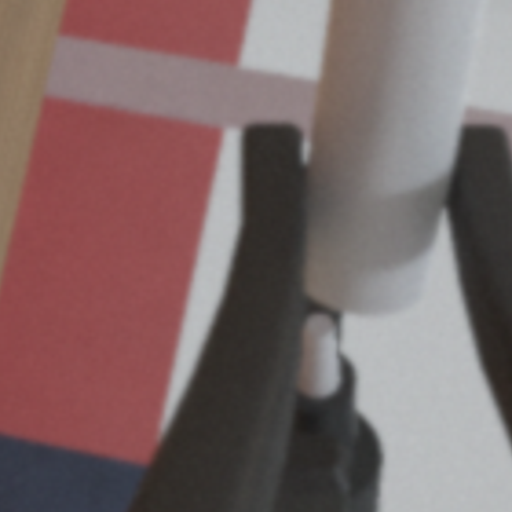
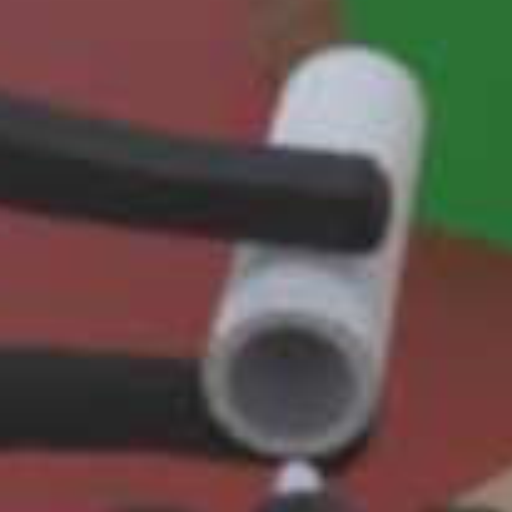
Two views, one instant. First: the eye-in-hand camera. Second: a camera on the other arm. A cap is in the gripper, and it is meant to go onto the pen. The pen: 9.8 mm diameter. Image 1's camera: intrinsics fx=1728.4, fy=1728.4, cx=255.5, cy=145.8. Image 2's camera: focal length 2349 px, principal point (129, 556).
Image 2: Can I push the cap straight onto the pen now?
Not yet. Tilt the cap's back end 11 degrees left and 3 degrees to the far side, pivoting on its leading end. Shift the cap 3.7 mm to the far side. Then guide it straight on.
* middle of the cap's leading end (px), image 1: (360, 272)
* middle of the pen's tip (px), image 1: (319, 324)
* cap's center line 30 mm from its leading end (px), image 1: (404, 18)
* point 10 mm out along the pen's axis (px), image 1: (323, 263)
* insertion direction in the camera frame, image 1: [-0.01, 0.69, 0.72]
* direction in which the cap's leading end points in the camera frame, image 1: [-0.10, 0.80, 0.59]
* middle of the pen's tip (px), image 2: (296, 479)
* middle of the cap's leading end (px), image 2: (290, 383)
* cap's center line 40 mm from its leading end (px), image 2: (342, 159)
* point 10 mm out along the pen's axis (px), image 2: (289, 418)
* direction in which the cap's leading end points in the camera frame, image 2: [-0.17, 0.57, -0.80]
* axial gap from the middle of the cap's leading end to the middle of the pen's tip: 8.7 mm
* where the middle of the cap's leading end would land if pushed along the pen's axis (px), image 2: (297, 436)
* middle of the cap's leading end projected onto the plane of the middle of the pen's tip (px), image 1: (355, 326)
